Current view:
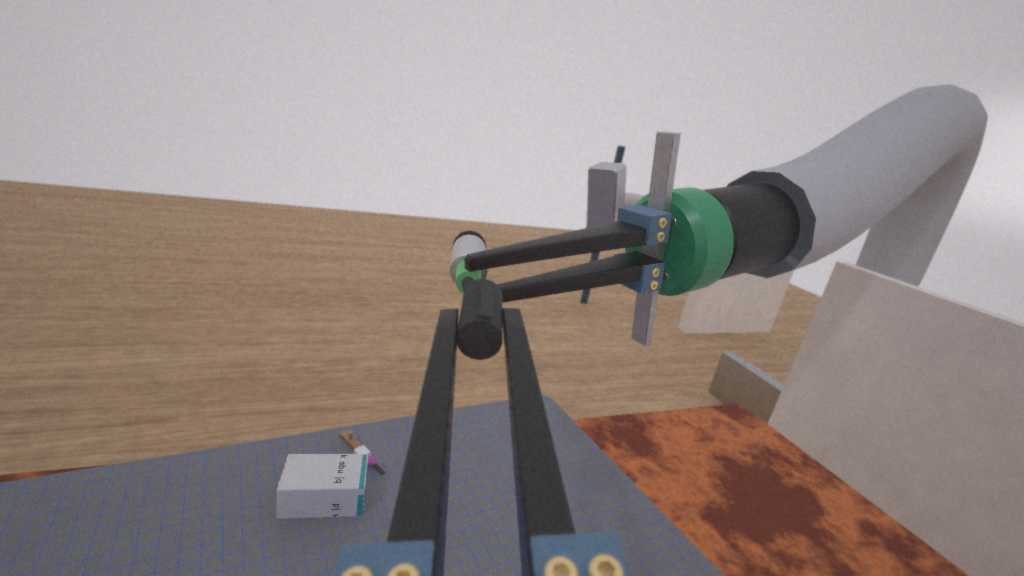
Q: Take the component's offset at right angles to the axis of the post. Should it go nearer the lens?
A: No
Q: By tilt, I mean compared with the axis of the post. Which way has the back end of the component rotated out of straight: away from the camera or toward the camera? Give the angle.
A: Away from the camera, 4°
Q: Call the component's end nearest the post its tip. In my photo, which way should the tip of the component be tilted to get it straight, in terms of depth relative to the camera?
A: Away from the camera
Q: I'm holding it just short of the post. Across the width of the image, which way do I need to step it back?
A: To the left.
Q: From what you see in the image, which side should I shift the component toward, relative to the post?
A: The left
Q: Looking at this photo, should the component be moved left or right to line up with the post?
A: It should be moved left.
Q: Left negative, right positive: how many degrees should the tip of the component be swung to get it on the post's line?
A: -3°
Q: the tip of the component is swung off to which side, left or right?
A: right
